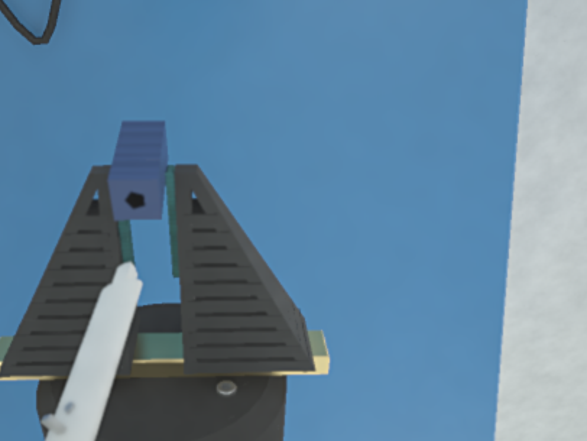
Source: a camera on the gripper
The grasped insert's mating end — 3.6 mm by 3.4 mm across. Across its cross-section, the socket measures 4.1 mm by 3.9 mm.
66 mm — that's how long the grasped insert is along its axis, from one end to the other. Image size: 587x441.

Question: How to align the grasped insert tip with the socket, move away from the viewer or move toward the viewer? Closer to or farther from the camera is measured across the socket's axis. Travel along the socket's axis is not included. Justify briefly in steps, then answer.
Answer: Tip at (129, 265), socket at (135, 200)
Gap along the axis ≈ 16.0 mm
Pushed straight in, it lands at (138, 213)
Its miss has a component of 12.0 px away from the viewer
Scale that way ≈ 4.29 px/mm
Offset = 12.0 / 4.29 = 2.8 mm
So: toward
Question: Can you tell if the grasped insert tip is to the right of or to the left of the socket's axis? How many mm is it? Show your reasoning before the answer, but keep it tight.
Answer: Tip at (129, 265), socket at (135, 200)
Gap along the axis ≈ 16.0 mm
Pushed straight in, it lands at (138, 213)
Its miss has a component of 4.6 px to the right
Scale that way ≈ 5.26 px/mm
Offset = 4.6 / 5.26 = 0.9 mm
So: 0.9 mm right
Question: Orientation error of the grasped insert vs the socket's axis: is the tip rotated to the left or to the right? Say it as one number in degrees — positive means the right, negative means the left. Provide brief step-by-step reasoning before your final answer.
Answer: Tip at (129, 265)
30 mm back along its center line: (81, 405)
If it were straight, that would be at (107, 404)
The difference has a component of 25.3 px to the left
At about 7.36 px/mm, that's 25.3 / 7.36 = 3.4 mm
Its rear end leans asin(3.4 / 30) = 7° that way, so its tip points to the right
So: 7
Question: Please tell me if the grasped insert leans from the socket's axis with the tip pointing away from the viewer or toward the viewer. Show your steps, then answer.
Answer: Tip at (129, 265)
30 mm back along its center line: (81, 405)
If it were straight, that would be at (107, 404)
The difference has a component of 5.9 px away from the viewer
At about 4.31 px/mm, that's 5.9 / 4.31 = 1.4 mm
Its rear end leans asin(1.4 / 30) = 3° that way, so its tip points toward the viewer
So: toward
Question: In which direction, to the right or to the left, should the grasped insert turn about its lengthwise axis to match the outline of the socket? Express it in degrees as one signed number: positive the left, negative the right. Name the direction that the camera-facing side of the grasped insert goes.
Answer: -29
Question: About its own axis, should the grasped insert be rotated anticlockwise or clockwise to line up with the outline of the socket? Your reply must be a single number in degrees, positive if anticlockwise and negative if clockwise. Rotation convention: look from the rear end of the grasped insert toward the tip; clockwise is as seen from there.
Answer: -29
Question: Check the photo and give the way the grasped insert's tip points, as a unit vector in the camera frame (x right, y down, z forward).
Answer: [0.09, -0.70, 0.71]
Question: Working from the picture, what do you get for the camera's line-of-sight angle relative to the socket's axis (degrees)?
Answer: 34
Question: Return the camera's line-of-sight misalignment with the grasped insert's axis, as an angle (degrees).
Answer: 43
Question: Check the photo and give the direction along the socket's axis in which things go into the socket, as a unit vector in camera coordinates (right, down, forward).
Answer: [-0.03, -0.69, 0.72]
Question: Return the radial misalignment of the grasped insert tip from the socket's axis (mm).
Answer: 2.9
